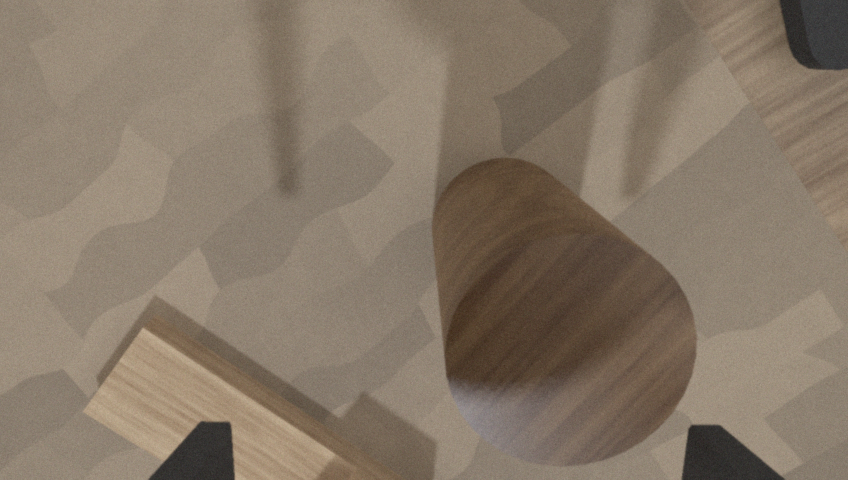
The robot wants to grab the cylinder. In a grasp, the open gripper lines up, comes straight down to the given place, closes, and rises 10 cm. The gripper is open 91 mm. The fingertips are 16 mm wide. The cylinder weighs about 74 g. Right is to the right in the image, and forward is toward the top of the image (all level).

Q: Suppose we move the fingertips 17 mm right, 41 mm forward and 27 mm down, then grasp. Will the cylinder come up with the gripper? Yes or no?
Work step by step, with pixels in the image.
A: Open fingertips: (329, 221) and (731, 226)
Their height above the table: 45 mm
Way in: clear.
The fingers overlap it by 43 mm from their tips.
Width at the pads: 41 mm
Once gripped, the pads press on it about 5° from head-on.
Weight: about 74 g
Center of mass: (527, 274), 13 mm horizontally from the middle of where it's gripped
The pads can hold that.
Answer: Yes

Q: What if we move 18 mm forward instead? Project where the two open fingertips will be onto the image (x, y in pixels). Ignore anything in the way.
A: (226, 373) and (693, 376)
